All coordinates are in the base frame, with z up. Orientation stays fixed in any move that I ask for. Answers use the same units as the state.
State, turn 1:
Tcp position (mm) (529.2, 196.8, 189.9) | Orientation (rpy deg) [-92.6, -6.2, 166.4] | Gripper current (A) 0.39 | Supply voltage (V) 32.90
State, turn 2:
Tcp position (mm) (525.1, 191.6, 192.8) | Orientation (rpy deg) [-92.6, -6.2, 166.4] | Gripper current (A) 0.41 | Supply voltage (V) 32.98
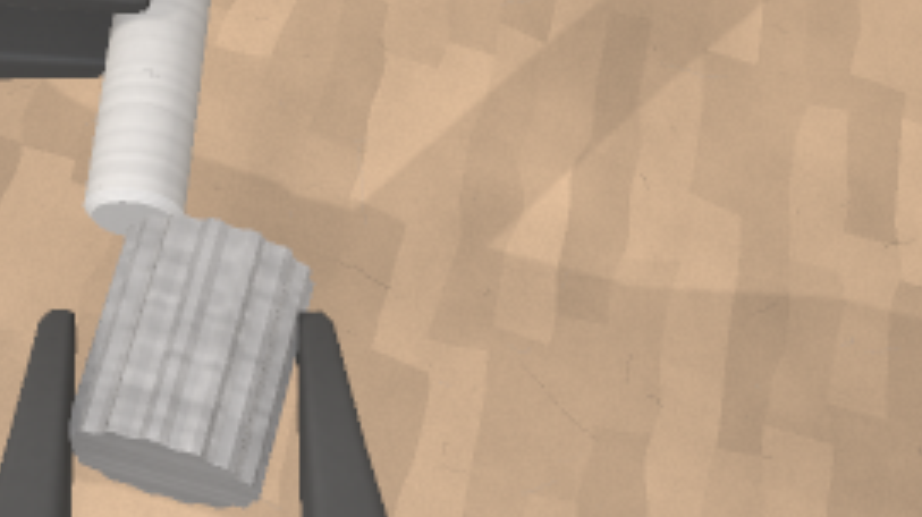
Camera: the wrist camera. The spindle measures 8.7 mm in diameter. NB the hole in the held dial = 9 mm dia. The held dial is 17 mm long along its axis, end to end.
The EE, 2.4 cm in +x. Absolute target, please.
(549.1, 191.6, 192.8)

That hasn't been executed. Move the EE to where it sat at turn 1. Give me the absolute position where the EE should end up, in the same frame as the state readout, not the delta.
(529.2, 196.8, 189.9)

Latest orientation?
[-92.6, -6.2, 166.4]
